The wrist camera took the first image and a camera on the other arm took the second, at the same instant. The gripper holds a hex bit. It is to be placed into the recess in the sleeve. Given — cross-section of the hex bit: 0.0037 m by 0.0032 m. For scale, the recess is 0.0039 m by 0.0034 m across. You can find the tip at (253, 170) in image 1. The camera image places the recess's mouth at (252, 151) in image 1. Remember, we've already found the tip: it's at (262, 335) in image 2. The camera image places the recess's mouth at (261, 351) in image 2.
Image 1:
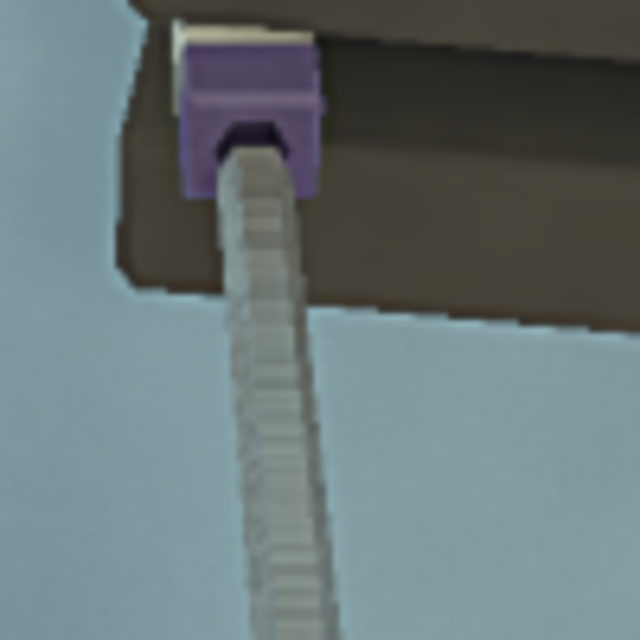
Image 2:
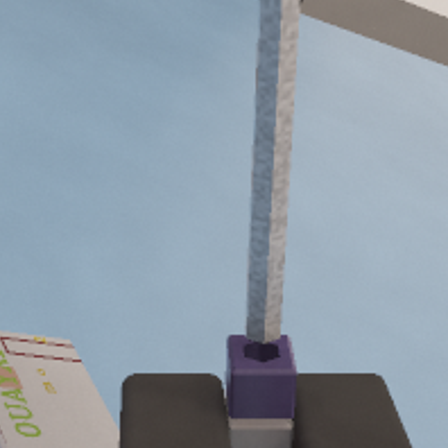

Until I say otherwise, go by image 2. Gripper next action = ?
It's lined up and straight, so guide it straight in.
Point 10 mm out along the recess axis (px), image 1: (262, 264)
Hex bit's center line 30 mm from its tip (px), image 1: (289, 556)
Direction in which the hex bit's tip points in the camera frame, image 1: [-0.02, -0.56, 0.83]
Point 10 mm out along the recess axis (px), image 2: (266, 259)
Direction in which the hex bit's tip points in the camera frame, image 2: [0.00, 0.89, 0.46]
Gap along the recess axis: 1.8 mm
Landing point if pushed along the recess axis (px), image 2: (261, 351)
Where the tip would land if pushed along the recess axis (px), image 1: (252, 151)
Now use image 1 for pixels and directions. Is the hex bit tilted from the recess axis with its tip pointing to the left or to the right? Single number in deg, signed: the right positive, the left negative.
0.0
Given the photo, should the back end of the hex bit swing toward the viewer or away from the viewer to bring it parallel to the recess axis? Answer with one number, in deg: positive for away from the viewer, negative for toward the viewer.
0.0
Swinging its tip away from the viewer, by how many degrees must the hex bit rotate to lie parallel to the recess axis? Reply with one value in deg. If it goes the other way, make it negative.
0.0
